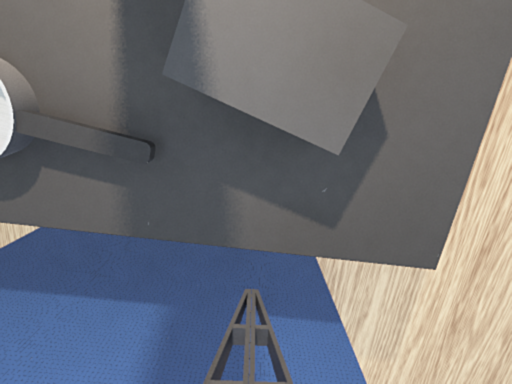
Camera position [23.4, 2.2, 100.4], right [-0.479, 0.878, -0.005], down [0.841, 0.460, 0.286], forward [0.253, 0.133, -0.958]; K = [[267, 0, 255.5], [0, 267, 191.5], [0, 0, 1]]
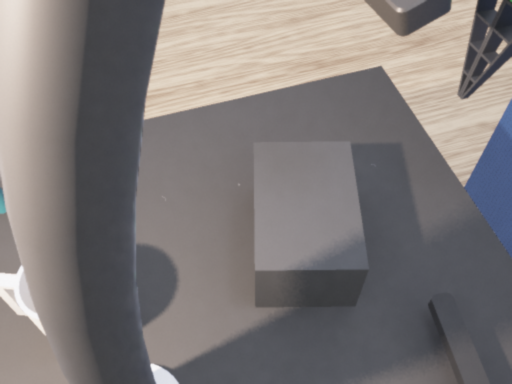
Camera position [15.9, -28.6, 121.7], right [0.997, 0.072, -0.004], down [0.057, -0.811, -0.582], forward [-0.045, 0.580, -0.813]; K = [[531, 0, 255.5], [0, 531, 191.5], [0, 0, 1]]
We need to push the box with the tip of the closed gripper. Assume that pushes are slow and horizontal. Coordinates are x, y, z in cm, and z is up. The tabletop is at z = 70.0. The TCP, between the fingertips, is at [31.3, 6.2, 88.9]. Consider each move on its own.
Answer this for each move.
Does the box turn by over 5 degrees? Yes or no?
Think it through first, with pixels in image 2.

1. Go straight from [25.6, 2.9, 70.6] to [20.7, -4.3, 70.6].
Center of mass: [303, 222]
Path: [364, 234] to [320, 290]
Looking along the push, its line passes 5.1 cm left of the center of mass.
Pushing on the left turns it clockwise.
Answer: Yes

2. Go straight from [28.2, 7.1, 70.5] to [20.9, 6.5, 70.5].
Center of mass: [303, 222]
Path: [385, 204] to [322, 205]
Looking along the push, its line passes 4.7 cm right of the center of mass.
Pushing on the right turns it counterclockwise.
Answer: Yes

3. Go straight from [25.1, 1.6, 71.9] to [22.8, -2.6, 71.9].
Center of mass: [303, 222]
Path: [362, 237] to [342, 270]
Looking along the push, its line passes 5.7 cm left of the center of mass.
Pushing on the left turns it clockwise.
Answer: Yes
